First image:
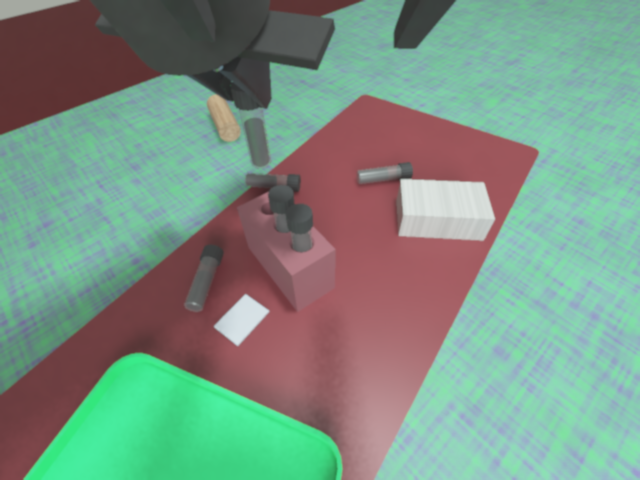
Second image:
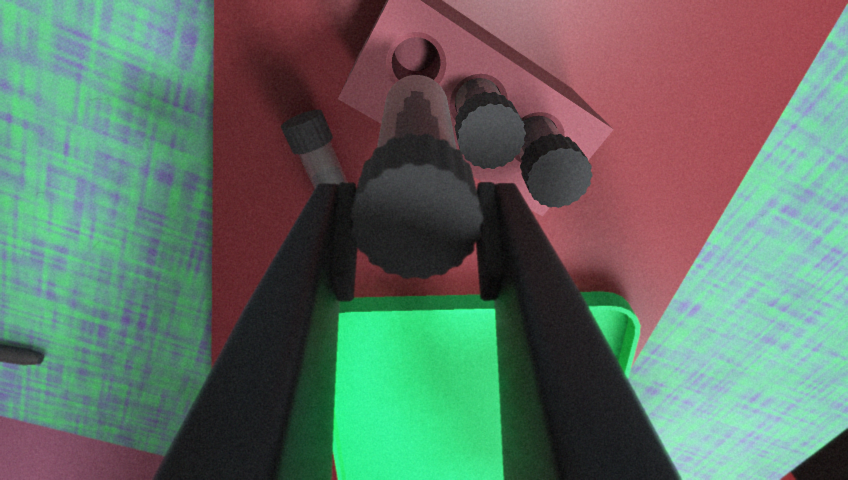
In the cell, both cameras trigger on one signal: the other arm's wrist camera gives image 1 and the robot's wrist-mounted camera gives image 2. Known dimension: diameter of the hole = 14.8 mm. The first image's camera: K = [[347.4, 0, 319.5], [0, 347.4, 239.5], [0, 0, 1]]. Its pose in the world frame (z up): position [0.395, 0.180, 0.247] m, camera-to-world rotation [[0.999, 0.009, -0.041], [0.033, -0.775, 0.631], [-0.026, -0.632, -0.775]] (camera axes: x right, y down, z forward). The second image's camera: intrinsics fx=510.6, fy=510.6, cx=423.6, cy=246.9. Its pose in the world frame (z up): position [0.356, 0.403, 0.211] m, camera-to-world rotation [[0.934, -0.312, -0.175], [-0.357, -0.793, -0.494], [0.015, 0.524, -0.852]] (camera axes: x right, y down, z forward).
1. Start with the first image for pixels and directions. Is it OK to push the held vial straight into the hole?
Yes. It's lined up and straight, so push it straight in.
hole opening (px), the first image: (269,206)
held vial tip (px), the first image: (261,162)
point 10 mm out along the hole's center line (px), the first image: (268,197)
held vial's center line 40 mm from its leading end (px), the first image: (250,109)
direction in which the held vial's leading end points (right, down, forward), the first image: [0.03, 0.63, 0.77]
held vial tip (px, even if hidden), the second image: (416,106)
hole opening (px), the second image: (416,64)
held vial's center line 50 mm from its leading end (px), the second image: (416,205)
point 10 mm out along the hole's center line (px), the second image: (416,72)
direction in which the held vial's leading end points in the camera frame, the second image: [-0.01, -0.52, 0.85]
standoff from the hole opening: 43 mm
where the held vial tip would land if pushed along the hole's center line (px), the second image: (416,64)
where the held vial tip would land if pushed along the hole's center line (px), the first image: (269,206)

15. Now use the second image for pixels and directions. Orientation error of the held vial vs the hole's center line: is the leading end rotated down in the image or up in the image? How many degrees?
0.0°
